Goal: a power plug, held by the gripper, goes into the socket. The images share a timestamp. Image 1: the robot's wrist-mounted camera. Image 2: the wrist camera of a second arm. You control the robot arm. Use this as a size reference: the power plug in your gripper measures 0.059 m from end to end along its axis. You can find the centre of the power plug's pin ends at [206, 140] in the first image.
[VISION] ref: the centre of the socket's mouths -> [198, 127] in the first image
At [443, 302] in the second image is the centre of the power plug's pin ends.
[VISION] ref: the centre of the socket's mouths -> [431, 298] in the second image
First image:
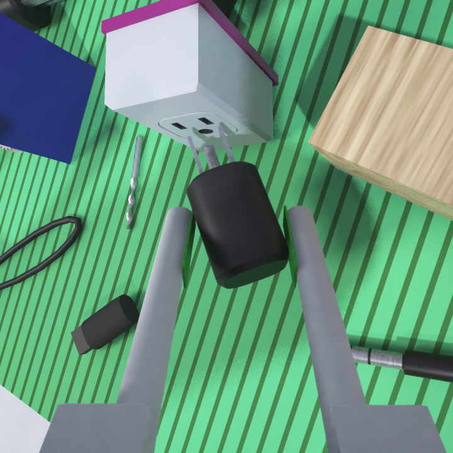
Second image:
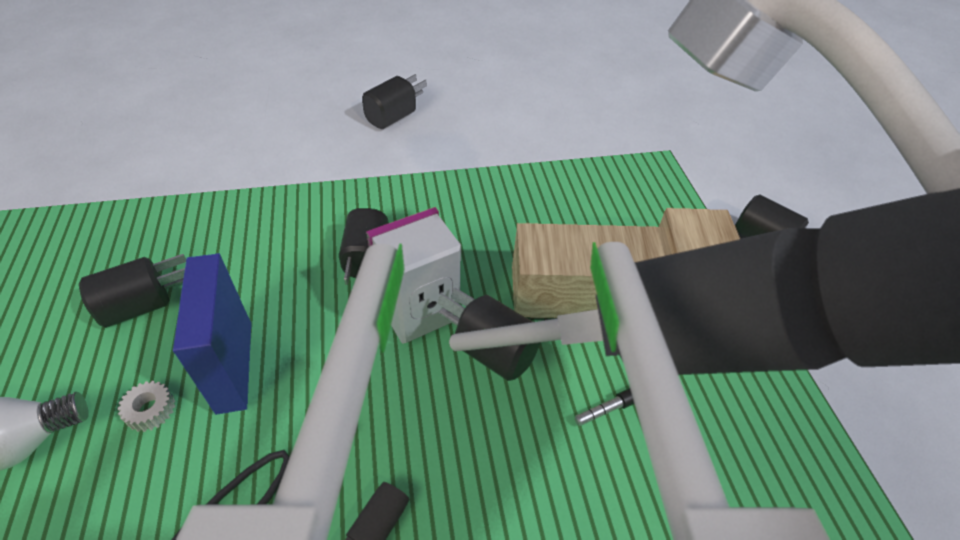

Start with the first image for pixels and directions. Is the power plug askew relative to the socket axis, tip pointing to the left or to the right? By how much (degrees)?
Left, 18°

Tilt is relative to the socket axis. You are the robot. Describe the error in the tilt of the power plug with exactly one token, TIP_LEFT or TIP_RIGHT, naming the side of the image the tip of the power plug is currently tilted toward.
TIP_LEFT

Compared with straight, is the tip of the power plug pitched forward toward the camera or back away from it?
The tip is pitched back away from the camera.

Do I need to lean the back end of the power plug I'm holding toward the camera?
No.

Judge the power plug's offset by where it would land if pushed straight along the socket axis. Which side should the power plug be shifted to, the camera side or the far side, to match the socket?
The far side, 3 mm.

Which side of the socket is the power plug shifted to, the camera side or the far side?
The camera side, 3 mm.

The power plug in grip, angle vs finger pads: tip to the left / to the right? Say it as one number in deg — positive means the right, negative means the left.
-19
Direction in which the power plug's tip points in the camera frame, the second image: [-0.79, -0.46, 0.40]
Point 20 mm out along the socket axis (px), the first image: [198, 174]

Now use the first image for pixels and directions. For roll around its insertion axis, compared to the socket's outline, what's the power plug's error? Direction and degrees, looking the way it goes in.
Clockwise 25°
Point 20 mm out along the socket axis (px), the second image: [448, 323]
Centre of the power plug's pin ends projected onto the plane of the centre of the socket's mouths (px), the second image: [438, 294]
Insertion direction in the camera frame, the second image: [-0.50, -0.67, 0.55]
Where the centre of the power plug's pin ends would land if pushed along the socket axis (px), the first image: [206, 124]
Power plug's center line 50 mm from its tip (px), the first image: [247, 253]

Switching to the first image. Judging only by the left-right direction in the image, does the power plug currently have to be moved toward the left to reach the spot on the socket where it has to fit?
Yes

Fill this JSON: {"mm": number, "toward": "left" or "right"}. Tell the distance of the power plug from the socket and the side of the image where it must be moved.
{"mm": 3, "toward": "left"}
